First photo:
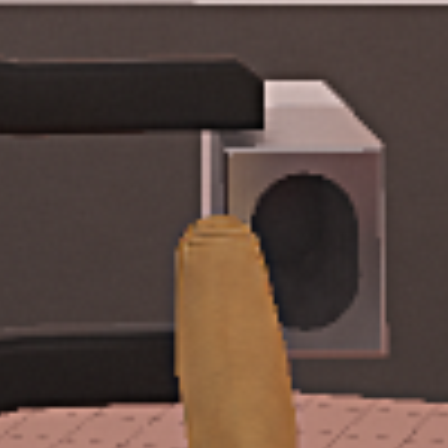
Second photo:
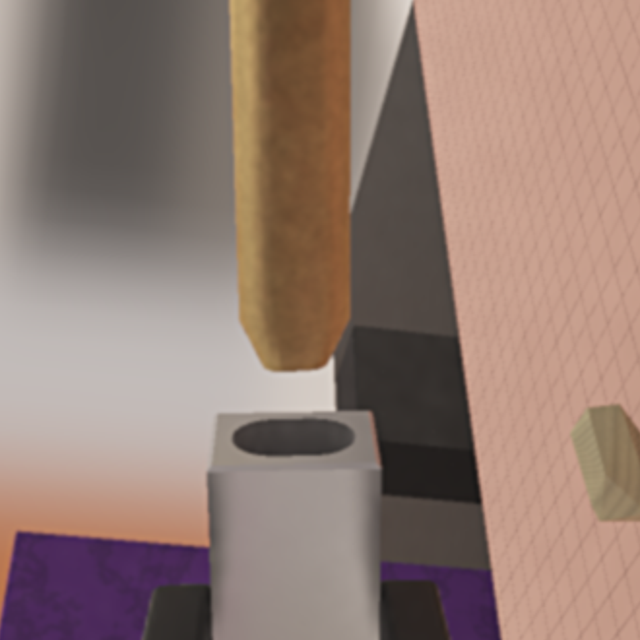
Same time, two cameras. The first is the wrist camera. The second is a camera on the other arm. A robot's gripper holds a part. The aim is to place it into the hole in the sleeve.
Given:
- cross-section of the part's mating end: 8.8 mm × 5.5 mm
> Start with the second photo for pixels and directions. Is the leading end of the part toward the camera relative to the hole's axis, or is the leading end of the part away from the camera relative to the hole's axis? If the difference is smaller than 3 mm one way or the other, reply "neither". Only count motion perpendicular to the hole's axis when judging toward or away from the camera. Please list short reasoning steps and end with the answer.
Leading end at (295, 363), hole at (293, 436)
Gap along the axis ≈ 9.4 mm
Pushed straight in, it lands at (296, 468)
Its miss has a component of 31.8 px toward the camera
Scale that way ≈ 5.28 px/mm
Offset = 31.8 / 5.28 = 6.0 mm
Final answer: toward
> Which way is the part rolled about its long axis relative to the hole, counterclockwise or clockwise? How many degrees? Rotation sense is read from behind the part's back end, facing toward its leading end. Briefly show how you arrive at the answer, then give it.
Across its leading end, its midline runs from (262, 365) to (327, 361)
Matched to the hole, that would run from (262, 364) to (328, 363)
So it's rolled about 7° counterclockwise
Final answer: 7° counterclockwise
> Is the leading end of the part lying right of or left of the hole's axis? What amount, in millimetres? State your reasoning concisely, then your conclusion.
Leading end at (295, 363), hole at (293, 436)
Gap along the axis ≈ 9.4 mm
Pushed straight in, it lands at (296, 468)
Its miss has a component of 2.5 px right
Scale that way ≈ 11.76 px/mm
Offset = 2.5 / 11.76 = 0.2 mm
Final answer: 0.2 mm right
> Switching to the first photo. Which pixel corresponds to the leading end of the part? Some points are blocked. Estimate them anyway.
(222, 274)
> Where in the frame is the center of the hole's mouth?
(304, 251)
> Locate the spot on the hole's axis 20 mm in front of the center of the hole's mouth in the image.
(324, 293)
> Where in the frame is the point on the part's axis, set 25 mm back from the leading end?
(229, 335)
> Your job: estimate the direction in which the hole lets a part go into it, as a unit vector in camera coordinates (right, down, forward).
[-0.03, 0.04, 1.00]
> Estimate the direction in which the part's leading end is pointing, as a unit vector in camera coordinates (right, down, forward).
[-0.02, 0.04, 1.00]
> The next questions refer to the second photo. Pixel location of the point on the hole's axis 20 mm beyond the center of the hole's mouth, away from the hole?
(290, 215)
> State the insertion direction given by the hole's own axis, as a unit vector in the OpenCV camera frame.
[0.00, 0.95, 0.32]
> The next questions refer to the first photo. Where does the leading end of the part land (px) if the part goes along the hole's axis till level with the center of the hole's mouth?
(217, 256)
